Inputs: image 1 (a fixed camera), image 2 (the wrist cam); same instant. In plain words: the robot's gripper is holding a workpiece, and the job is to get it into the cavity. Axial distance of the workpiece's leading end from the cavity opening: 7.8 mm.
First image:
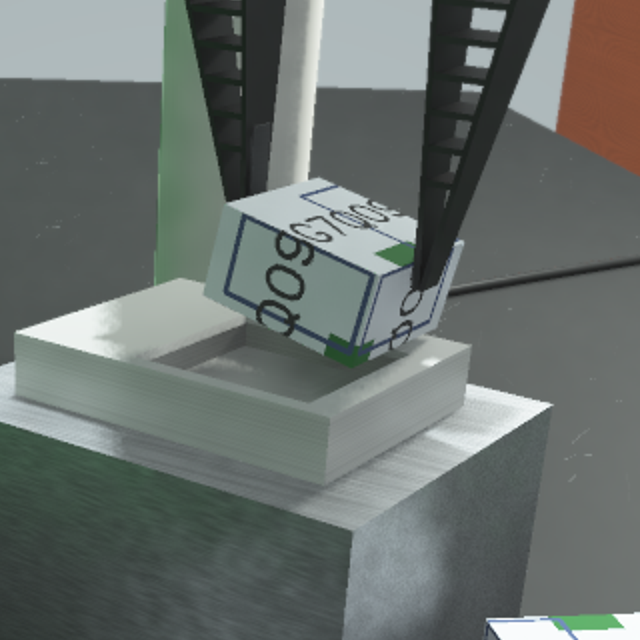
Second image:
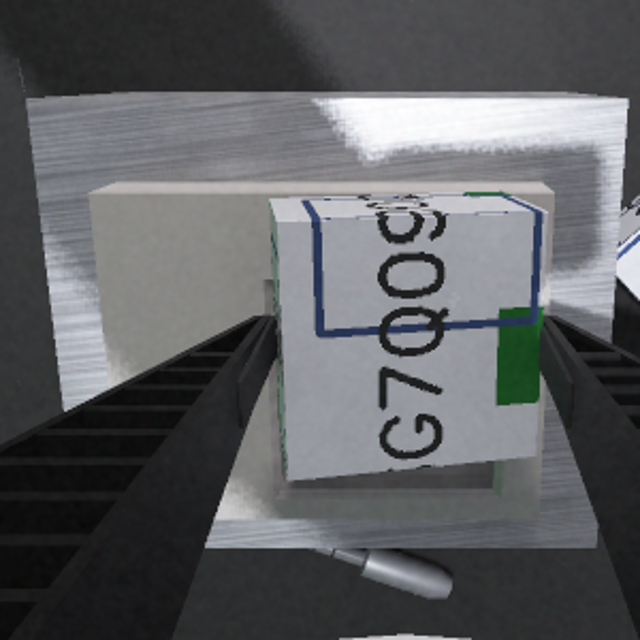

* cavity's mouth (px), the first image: [274, 355]
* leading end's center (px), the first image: [321, 312]
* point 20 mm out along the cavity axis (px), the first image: [279, 286]
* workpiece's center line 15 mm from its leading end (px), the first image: [335, 265]
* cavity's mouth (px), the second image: [387, 393]
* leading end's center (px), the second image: [389, 308]
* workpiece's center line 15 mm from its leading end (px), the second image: [402, 328]
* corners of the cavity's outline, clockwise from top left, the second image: [272, 287], [500, 287], [493, 492], [281, 492]
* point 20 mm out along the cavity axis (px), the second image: [385, 427]
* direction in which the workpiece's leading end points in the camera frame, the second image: [-0.21, -0.26, 0.94]
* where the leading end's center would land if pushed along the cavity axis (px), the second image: [390, 299]
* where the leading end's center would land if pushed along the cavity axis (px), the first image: [319, 337]
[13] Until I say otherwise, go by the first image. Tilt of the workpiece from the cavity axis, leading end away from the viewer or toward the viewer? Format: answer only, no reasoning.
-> away
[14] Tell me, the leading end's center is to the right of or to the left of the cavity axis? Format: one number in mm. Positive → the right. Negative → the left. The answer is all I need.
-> +13
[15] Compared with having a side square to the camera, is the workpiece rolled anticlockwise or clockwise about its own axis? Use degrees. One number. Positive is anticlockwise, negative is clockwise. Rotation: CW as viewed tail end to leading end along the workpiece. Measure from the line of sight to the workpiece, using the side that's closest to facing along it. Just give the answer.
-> -25.6
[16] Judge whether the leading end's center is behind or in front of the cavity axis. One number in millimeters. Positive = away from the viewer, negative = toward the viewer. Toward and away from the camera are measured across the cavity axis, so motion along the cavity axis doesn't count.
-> +20
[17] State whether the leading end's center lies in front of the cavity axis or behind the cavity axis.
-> behind
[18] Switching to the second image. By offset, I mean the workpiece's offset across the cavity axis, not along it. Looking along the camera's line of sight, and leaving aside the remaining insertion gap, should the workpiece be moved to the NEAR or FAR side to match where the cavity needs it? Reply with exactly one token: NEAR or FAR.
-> FAR
